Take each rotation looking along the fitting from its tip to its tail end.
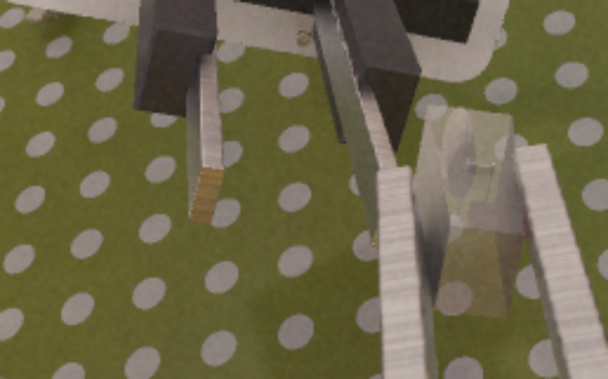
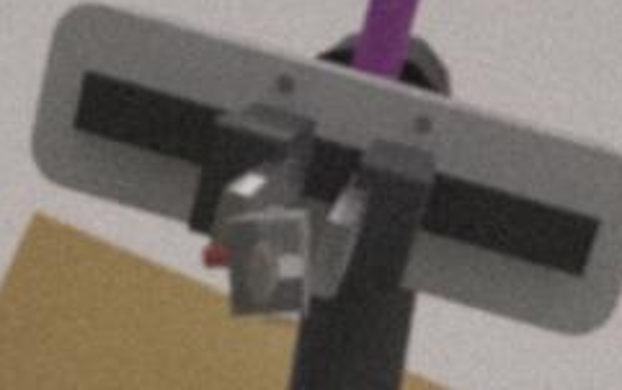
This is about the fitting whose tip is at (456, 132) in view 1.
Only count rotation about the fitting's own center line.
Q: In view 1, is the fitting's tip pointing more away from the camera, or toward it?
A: Away

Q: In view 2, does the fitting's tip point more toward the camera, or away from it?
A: Toward

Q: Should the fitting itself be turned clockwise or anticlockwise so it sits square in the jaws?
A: Clockwise
